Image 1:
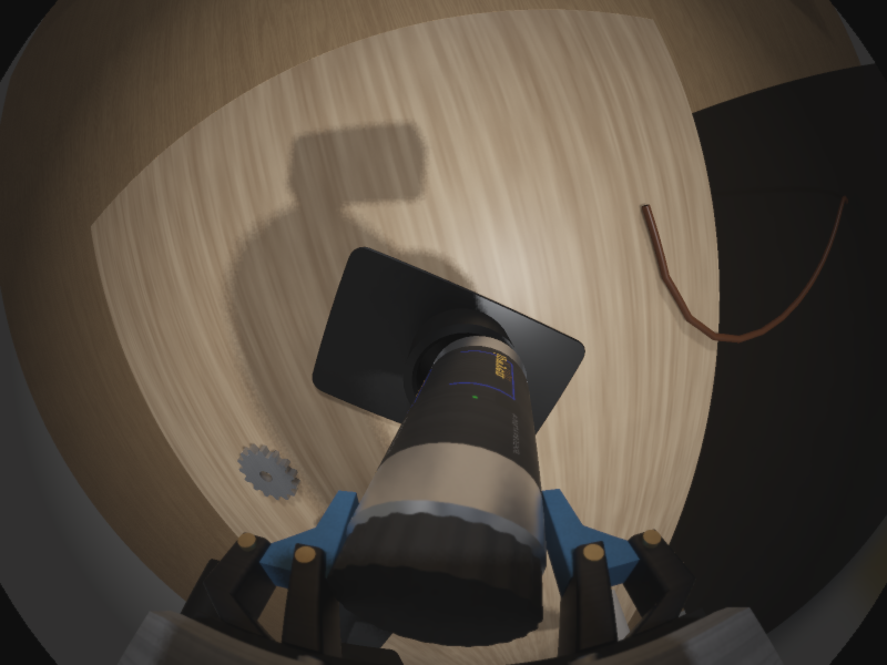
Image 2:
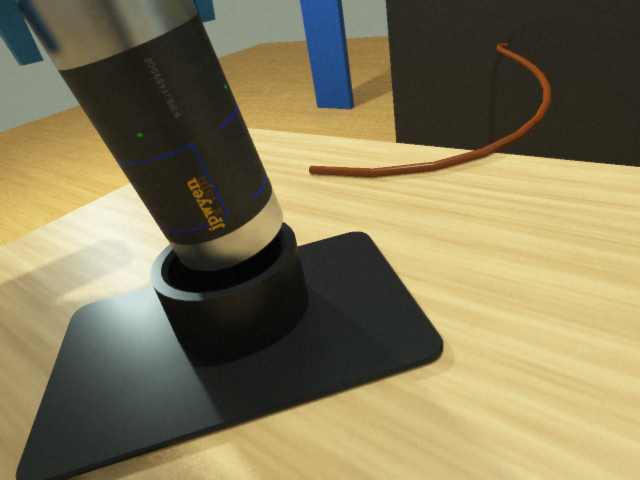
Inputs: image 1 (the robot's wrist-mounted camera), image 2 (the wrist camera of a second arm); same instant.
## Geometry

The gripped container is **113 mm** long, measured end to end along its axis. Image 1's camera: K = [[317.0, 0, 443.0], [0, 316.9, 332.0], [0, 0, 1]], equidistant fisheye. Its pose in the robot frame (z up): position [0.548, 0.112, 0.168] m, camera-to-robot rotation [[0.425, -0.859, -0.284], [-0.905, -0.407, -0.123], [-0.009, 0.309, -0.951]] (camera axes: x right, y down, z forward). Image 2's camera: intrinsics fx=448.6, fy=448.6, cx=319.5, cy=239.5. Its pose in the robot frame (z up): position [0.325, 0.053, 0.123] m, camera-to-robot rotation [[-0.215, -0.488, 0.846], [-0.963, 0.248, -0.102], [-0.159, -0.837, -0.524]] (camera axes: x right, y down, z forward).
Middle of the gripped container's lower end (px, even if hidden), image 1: (478, 380)
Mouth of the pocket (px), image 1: (463, 382)
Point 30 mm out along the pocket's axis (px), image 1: (467, 415)
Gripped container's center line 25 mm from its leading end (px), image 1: (474, 406)
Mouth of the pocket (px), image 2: (223, 252)
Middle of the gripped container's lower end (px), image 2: (232, 235)
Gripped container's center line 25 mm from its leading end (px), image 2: (206, 186)
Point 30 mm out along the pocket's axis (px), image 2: (202, 186)
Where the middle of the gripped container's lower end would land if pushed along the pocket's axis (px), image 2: (235, 242)
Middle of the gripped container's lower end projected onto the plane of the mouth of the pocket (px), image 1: (477, 377)
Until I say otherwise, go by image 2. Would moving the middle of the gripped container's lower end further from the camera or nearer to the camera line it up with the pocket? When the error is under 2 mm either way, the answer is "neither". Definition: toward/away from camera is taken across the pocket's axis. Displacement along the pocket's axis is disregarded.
Nearer
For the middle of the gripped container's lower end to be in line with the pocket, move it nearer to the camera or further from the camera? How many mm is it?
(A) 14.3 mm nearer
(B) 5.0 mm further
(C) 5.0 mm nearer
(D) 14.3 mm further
C
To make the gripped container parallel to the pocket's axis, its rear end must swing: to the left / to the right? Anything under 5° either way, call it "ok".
Right
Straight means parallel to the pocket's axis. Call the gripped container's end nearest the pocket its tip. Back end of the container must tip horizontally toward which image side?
Right
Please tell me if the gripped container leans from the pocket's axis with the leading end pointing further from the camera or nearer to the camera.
Further
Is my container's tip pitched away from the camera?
Yes.
